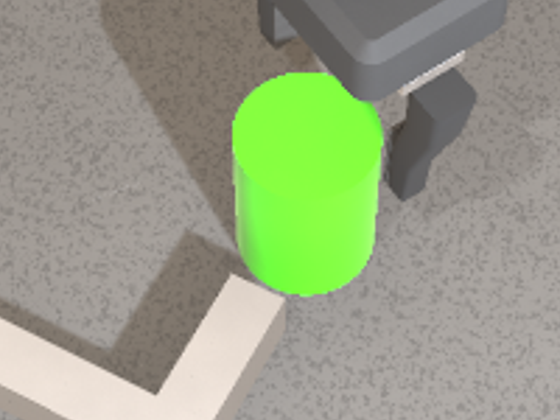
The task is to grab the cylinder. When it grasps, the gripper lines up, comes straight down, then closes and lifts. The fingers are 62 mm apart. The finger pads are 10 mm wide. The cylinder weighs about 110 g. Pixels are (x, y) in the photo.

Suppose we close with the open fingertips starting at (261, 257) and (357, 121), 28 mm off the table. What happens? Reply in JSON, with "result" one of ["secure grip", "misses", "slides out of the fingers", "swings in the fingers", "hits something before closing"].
{"result": "secure grip"}
